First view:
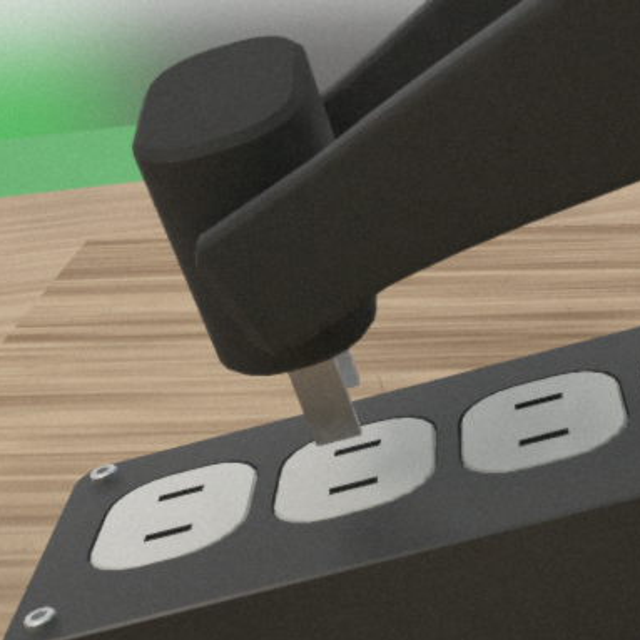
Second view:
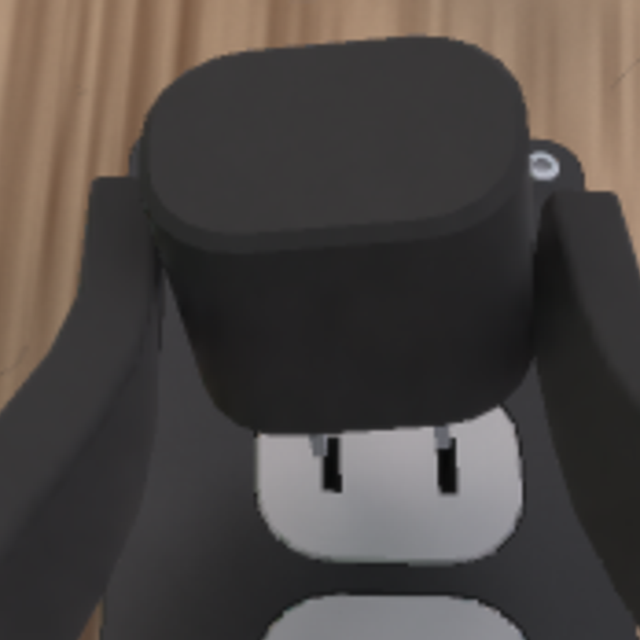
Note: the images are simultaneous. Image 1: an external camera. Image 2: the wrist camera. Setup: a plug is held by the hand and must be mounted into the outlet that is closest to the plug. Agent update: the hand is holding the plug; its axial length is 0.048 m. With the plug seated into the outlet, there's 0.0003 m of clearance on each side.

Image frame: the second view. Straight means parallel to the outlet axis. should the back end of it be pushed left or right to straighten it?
right
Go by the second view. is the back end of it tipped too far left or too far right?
left
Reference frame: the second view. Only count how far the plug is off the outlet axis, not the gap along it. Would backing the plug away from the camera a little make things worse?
No
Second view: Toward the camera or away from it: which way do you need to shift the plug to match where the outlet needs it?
Away
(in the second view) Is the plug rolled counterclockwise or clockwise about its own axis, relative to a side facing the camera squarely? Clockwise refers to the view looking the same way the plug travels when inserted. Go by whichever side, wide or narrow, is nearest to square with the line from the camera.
Clockwise
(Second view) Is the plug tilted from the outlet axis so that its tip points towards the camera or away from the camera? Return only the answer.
Away
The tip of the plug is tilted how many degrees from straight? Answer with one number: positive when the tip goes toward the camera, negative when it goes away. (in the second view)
-2.0°
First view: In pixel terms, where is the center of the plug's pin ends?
(339, 413)
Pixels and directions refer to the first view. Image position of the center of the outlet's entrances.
(355, 466)
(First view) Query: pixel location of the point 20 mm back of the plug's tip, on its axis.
(293, 290)
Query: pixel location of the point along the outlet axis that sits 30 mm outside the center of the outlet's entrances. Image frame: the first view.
(289, 268)
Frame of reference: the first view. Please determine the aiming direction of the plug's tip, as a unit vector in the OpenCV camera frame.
[0.26, 0.77, 0.58]
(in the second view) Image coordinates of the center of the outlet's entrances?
(389, 464)
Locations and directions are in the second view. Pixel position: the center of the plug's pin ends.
(381, 427)
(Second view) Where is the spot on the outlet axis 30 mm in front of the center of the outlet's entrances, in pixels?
(421, 312)
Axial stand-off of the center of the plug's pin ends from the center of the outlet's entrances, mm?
8.9 mm
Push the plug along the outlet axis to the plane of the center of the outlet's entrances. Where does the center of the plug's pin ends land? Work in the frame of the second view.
(373, 468)
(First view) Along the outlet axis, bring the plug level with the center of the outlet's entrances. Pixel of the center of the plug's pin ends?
(358, 470)
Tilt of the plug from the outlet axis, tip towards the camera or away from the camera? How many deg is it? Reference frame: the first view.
10.3 degrees away
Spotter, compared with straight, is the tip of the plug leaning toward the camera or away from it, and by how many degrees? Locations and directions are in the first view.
Away from the camera, 10.3°
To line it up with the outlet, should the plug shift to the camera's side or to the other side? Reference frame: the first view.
the other side
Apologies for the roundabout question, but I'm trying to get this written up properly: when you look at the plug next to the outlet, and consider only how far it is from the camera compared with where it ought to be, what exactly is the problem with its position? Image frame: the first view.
It's too close to the camera
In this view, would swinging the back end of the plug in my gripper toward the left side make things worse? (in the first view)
Yes
